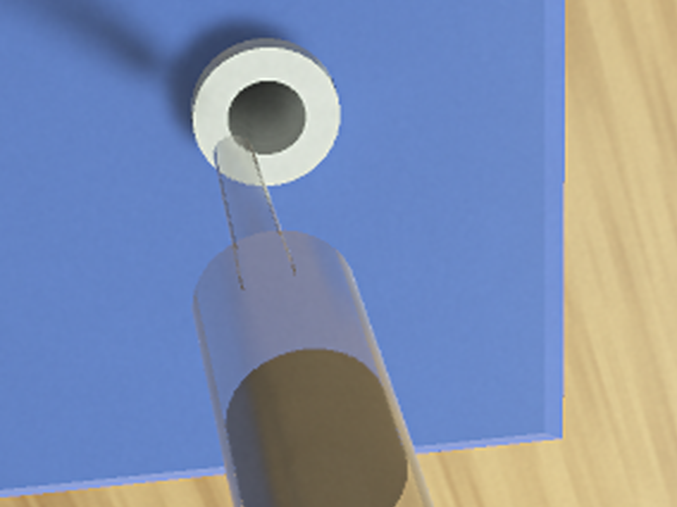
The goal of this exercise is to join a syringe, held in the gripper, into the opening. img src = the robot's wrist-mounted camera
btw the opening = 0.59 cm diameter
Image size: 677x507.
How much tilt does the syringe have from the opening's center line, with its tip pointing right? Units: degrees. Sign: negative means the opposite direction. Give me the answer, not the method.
-2
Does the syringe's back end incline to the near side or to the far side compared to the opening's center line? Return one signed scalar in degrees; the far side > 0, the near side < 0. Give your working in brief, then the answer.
If it were straight, the syringe would be seen about 23° from end-on
It's seen about 29° from end-on
Its back end leans 29 - 23 = 6° to the far side, so its tip points to the near side
Answer: 6
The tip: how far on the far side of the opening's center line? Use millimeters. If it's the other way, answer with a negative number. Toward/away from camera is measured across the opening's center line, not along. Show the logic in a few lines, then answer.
Tip at (233, 153), opening at (266, 117)
Gap along the axis ≈ 4.1 mm
Pushed straight in, it lands at (229, 132)
Its miss has a component of 6.5 px to the far side
Scale that way ≈ 12.49 px/mm
Offset = 6.5 / 12.49 = 0.5 mm
Answer: 0.5
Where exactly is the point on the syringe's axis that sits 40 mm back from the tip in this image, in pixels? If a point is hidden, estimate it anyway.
(326, 489)
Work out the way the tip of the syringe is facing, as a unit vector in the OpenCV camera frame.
[-0.14, -0.54, 0.83]
